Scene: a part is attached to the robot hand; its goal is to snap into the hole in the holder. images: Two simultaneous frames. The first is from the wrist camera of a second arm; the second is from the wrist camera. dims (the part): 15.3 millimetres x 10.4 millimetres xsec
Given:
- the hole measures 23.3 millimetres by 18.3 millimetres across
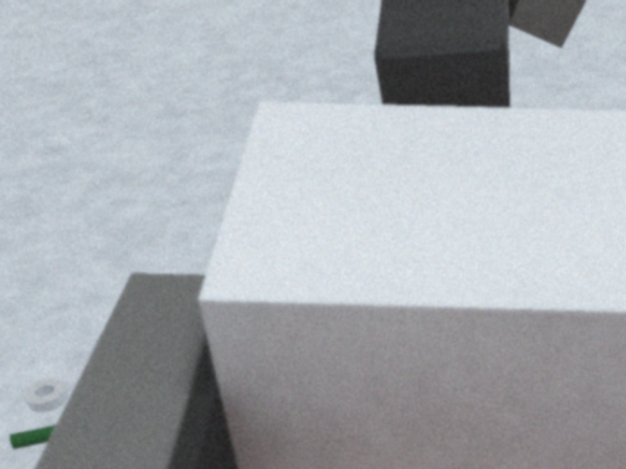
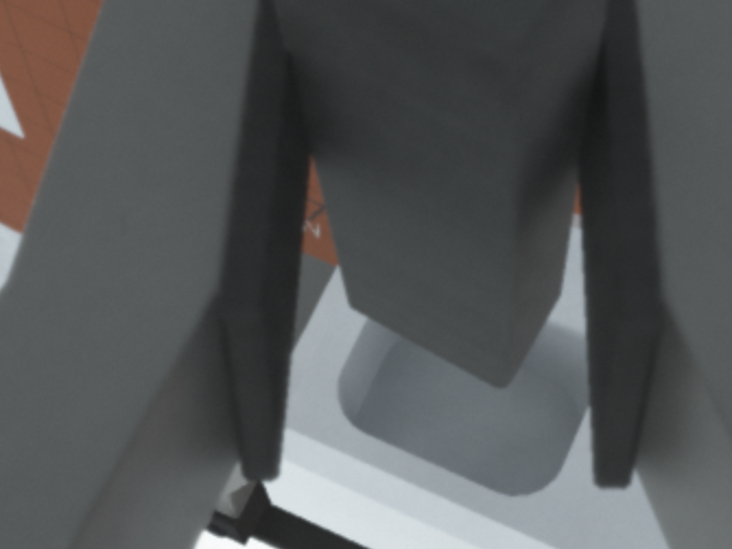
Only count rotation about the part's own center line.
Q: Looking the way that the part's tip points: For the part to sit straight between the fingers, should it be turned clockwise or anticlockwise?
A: anticlockwise
